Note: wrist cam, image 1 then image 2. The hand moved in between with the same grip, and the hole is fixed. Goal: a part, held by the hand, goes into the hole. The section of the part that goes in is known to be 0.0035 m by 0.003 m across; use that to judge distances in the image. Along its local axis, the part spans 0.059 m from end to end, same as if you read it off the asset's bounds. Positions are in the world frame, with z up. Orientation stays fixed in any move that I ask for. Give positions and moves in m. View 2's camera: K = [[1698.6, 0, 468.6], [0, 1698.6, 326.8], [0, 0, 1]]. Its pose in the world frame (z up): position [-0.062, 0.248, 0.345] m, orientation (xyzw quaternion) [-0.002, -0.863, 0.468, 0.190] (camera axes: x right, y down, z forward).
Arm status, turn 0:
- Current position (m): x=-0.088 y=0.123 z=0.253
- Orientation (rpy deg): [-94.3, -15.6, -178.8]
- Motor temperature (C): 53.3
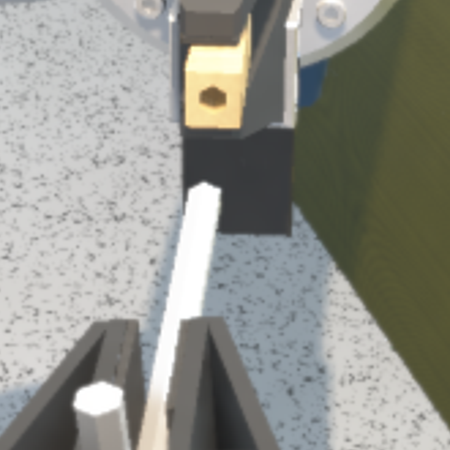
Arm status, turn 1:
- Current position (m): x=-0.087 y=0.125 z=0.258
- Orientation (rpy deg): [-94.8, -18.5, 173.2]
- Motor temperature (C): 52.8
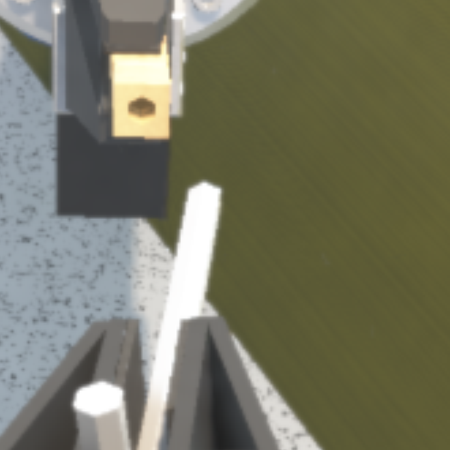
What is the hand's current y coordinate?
0.125
